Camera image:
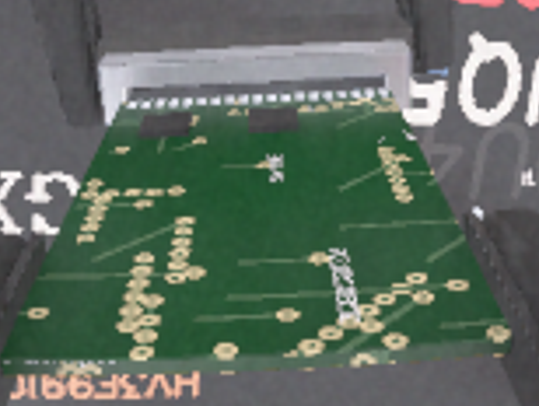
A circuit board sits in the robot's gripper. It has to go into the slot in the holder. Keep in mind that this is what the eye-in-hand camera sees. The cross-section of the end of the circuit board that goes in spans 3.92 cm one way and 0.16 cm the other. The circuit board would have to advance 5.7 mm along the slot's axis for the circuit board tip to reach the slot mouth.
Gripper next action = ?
It's lined up and straight, so guide it straight in.

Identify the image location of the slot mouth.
(255, 89)

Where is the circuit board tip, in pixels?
(255, 99)

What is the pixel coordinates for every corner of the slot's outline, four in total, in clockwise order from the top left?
(125, 89), (385, 76), (385, 89), (126, 102)

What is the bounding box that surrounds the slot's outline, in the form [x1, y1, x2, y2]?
[125, 76, 385, 102]

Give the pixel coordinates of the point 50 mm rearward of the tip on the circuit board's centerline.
(254, 256)

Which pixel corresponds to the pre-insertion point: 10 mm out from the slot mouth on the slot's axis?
(255, 108)

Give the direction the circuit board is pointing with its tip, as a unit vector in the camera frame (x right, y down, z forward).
[-0.02, -0.32, 0.95]

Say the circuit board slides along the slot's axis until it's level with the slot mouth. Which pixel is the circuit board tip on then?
(255, 89)

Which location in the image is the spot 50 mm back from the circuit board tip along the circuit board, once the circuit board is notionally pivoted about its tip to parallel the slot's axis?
(254, 256)
